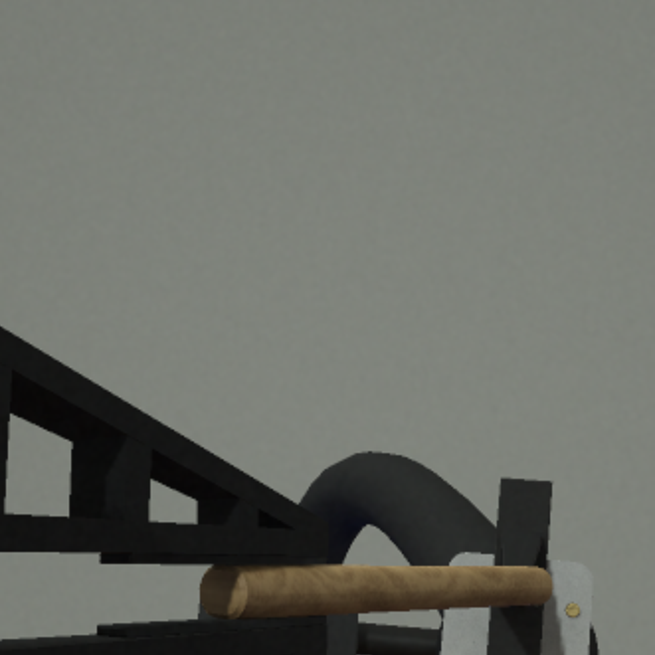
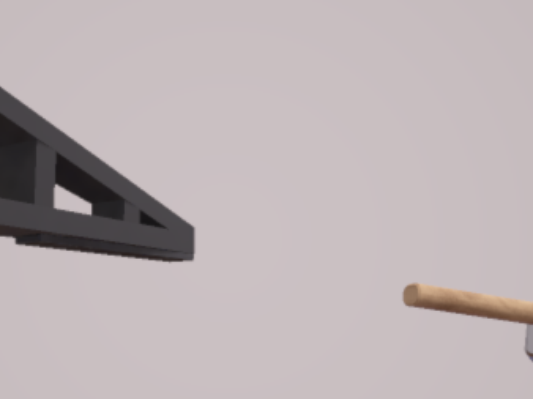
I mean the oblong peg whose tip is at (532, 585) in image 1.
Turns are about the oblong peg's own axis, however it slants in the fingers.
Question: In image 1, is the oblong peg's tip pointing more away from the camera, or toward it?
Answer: away
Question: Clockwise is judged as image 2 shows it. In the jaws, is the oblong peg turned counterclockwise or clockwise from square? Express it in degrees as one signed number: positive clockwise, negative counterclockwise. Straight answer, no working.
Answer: -4
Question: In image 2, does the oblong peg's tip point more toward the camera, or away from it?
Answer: toward
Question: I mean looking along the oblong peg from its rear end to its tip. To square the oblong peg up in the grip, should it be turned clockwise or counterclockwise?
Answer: counterclockwise
